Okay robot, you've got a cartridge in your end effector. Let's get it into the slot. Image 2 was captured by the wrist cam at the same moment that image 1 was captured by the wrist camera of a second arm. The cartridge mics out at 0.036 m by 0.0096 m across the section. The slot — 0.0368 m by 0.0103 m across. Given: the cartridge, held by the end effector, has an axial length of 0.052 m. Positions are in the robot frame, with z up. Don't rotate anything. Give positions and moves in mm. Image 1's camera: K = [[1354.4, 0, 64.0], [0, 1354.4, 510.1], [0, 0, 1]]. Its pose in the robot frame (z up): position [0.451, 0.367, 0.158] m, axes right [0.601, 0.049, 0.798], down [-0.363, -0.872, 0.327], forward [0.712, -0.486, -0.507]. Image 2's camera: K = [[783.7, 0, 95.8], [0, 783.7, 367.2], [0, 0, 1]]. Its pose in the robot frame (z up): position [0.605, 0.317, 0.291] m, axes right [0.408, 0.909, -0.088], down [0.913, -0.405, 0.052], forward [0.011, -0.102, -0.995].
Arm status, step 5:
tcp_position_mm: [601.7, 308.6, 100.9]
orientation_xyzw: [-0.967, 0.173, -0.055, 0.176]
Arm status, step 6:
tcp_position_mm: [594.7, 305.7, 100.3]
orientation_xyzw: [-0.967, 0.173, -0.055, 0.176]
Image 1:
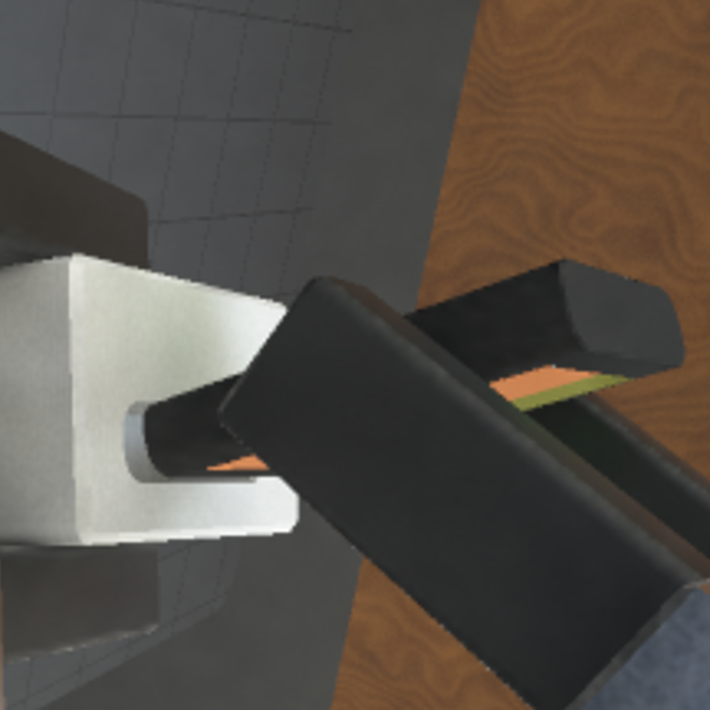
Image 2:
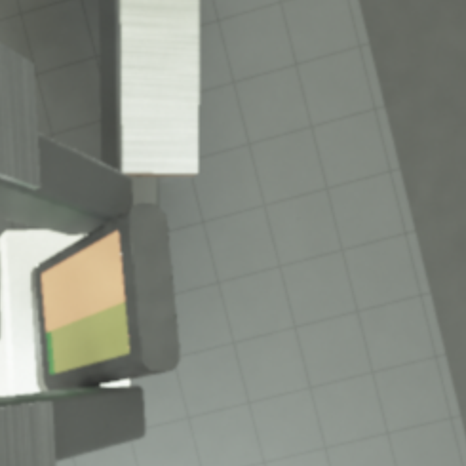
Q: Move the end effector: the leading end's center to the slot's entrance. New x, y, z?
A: [594.6, 304.1, 96.2]
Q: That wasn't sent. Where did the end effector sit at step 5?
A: [601.7, 308.6, 100.9]
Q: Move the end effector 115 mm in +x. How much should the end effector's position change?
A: [115.0, 0.0, 0.0]
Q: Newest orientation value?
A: [-0.967, 0.173, -0.055, 0.176]
